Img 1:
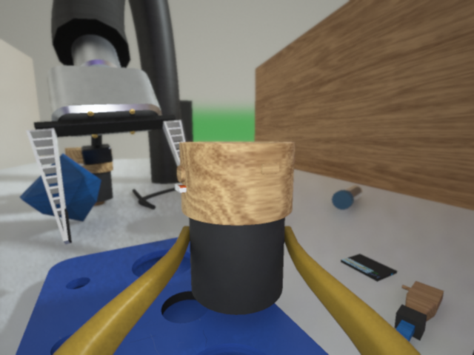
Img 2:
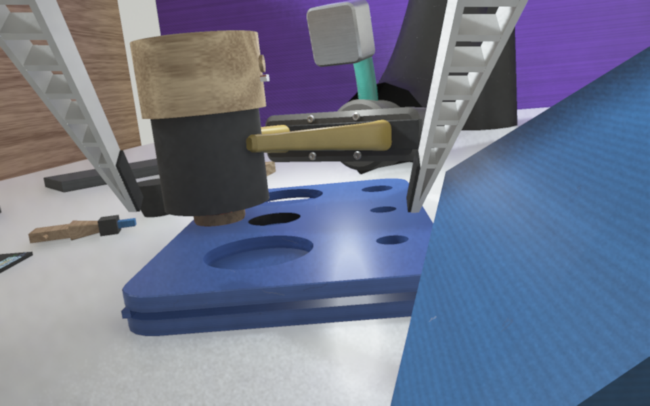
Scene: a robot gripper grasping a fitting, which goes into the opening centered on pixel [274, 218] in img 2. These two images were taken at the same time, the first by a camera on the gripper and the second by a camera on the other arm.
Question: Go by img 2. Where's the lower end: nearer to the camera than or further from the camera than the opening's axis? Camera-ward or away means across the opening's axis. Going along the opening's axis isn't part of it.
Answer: further
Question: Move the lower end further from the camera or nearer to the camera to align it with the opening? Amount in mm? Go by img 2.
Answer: nearer, 12 mm
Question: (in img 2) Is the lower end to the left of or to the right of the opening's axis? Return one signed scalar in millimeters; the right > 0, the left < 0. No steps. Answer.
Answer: -26
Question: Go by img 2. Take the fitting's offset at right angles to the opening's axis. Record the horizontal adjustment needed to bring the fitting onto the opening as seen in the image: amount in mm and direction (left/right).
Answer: 26 mm right
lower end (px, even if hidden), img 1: (237, 296)
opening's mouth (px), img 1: (185, 305)
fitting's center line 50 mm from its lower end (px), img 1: (236, 210)
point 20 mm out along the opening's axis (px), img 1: (184, 271)
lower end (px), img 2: (220, 220)
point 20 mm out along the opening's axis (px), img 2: (269, 177)
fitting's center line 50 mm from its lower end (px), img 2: (205, 117)
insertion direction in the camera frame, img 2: [0.09, 0.97, 0.22]
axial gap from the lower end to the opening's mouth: 0 mm
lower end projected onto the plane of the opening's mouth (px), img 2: (220, 220)
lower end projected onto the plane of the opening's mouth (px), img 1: (237, 296)
